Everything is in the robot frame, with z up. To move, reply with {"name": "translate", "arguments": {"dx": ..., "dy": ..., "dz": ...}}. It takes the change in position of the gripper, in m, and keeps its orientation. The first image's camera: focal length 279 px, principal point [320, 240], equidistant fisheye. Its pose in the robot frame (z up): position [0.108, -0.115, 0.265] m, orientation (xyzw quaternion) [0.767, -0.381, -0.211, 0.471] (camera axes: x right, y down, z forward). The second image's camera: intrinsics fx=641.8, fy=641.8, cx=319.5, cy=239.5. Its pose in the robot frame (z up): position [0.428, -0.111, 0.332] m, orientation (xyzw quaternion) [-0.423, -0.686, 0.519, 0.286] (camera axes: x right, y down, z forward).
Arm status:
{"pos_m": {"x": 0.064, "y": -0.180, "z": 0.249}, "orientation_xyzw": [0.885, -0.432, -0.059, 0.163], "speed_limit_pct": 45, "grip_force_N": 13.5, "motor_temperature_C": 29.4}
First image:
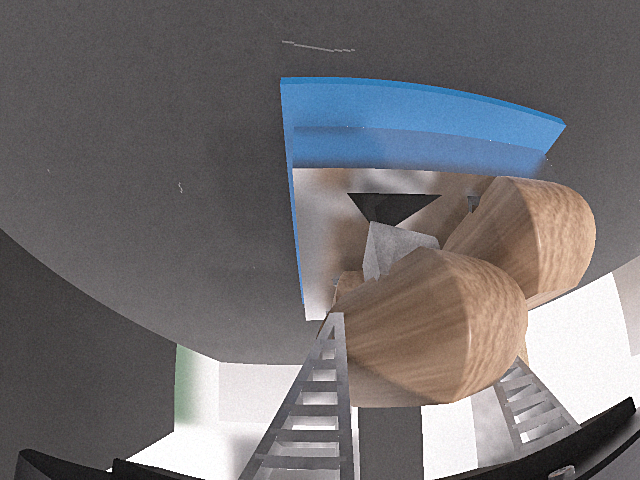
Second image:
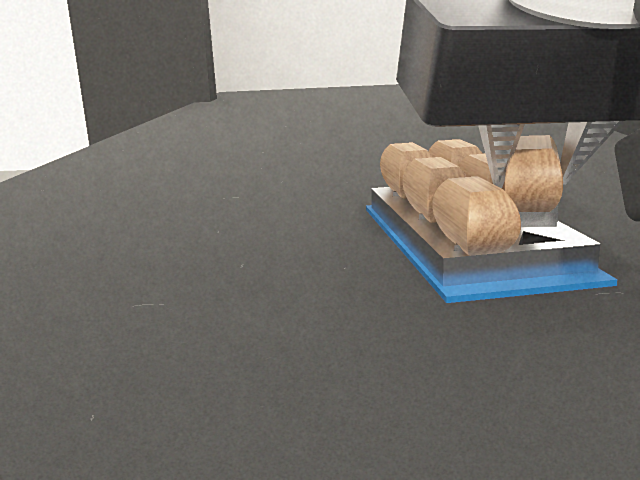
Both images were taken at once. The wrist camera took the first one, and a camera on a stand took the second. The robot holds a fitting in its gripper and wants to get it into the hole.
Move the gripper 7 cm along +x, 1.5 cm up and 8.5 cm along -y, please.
{"name": "translate", "arguments": {"dx": 0.070, "dy": -0.085, "dz": 0.015}}
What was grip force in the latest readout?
13.5 N
